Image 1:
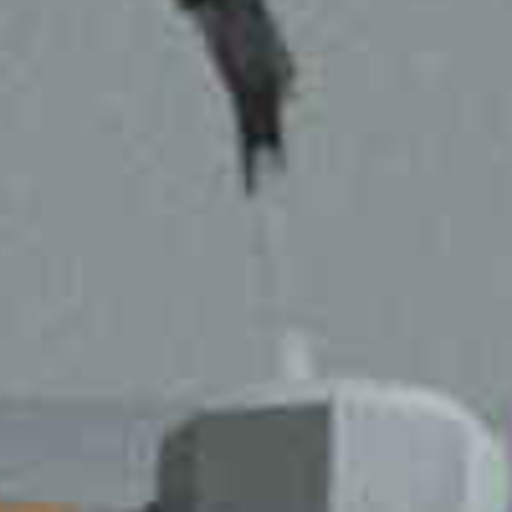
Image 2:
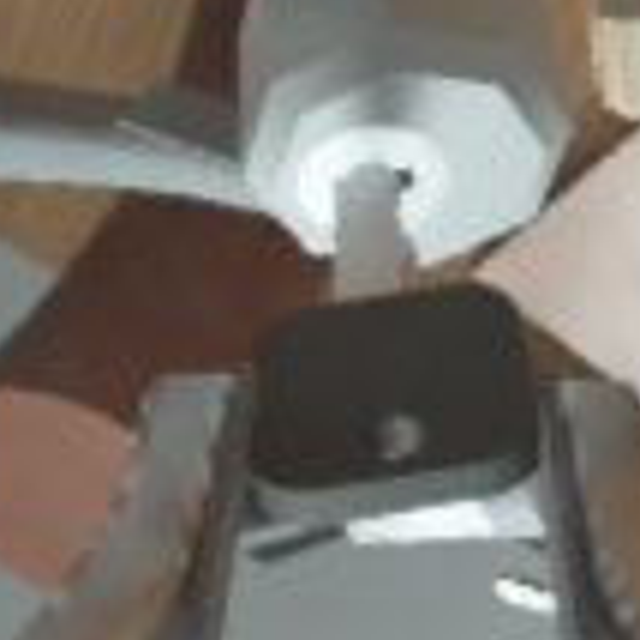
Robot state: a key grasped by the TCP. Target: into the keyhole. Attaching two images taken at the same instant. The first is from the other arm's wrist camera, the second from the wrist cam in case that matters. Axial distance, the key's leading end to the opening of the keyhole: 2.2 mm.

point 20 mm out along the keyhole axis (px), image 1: [346, 173]
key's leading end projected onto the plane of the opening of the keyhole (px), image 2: [369, 154]
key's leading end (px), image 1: [298, 379]
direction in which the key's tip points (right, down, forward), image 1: [0.16, 0.96, -0.23]
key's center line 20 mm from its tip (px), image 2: [385, 322]
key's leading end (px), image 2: [371, 172]
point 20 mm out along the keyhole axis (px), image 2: [393, 365]

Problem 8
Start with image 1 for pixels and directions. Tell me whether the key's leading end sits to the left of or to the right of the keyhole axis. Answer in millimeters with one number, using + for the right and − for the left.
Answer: -3.4

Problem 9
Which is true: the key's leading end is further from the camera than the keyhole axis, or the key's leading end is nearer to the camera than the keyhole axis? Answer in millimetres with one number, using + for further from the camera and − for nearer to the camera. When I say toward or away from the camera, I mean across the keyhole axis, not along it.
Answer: 0.2

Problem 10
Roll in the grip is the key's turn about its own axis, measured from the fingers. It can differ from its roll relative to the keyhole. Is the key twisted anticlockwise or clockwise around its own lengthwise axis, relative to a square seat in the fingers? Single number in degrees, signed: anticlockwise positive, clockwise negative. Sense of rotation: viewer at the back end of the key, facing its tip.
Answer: 9.8
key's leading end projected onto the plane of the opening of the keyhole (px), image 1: [297, 405]
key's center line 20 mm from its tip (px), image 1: [262, 151]
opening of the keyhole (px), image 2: [373, 183]
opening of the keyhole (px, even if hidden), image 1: [339, 406]
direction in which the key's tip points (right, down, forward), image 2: [-0.09, -0.60, 0.80]

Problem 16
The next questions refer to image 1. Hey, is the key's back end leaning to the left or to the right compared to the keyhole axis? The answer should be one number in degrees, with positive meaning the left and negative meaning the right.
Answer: 10.5

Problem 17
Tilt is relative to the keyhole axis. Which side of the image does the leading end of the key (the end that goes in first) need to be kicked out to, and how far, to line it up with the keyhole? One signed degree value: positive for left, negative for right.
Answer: 10.5°
